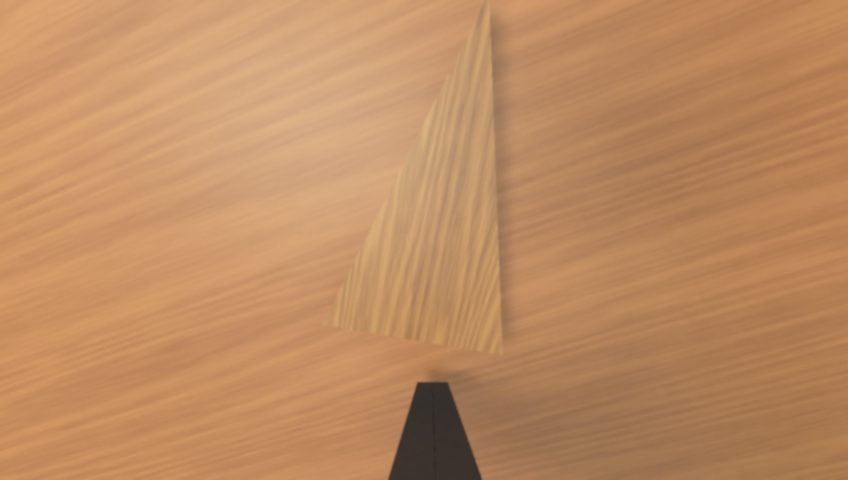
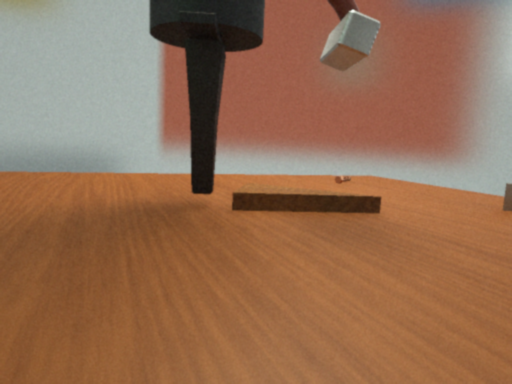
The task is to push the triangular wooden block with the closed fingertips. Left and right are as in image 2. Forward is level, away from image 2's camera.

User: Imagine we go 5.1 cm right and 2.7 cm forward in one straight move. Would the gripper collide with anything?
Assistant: Yes
